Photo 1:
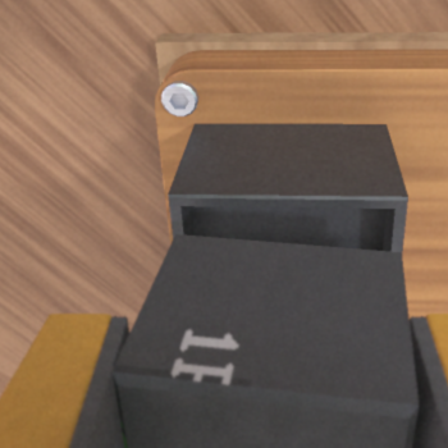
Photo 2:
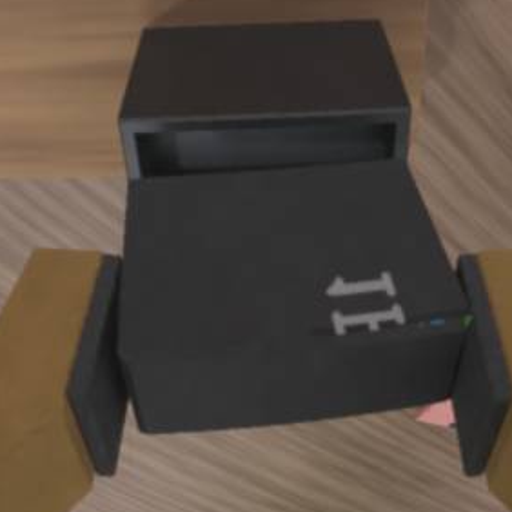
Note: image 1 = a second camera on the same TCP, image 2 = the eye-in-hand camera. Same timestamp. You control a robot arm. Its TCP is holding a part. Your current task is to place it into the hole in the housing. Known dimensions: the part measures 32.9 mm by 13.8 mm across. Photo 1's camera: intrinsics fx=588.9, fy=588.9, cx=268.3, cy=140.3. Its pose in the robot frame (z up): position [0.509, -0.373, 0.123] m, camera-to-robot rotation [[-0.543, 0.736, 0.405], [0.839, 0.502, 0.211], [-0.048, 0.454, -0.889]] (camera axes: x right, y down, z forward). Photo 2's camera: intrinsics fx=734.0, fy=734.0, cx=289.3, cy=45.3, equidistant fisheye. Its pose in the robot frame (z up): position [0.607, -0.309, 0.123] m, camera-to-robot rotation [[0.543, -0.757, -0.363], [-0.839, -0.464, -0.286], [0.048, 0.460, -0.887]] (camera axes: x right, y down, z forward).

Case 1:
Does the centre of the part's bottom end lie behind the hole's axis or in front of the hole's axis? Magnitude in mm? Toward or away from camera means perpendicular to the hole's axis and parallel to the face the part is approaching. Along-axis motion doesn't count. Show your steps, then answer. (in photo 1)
Photo 1: leading end at (286, 276), hole at (287, 245)
Photo 2: leading end at (268, 209), hole at (267, 174)
Let g be the gap along the axis, d the offset away from photo 1's camera, and s the offset to the right in photo 1
s ≈ 0.0 mm
In photo 1 it looks 4.7 mm out along the axis: 0.6 g + 0.8 d = 4.7
In photo 2 it looks 4.4 mm out along the axis: 0.61 g - 0.79 d - 0.02 s = 4.4
Solving: g = 7.5 mm, d = 0.2 mm
Final answer: Behind, 0.2 mm
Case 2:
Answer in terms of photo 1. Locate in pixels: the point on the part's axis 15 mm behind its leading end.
(273, 352)
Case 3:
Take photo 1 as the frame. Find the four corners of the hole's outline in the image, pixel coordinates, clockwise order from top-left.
(180, 206), (395, 208), (388, 282), (188, 278)
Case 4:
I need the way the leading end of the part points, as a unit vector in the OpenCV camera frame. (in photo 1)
[0.13, -0.45, 0.89]
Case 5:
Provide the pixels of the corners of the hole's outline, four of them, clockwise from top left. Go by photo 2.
(133, 132), (396, 122), (390, 209), (147, 219)
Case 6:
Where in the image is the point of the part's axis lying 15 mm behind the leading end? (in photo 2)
(283, 297)
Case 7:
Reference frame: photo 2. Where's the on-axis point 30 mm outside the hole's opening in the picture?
(274, 352)
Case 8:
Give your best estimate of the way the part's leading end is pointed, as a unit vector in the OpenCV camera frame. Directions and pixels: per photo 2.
[-0.13, -0.46, 0.88]
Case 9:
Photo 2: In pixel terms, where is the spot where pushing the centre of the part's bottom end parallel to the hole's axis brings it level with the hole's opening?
(267, 172)
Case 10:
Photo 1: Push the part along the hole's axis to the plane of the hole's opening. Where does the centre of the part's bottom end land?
(287, 246)
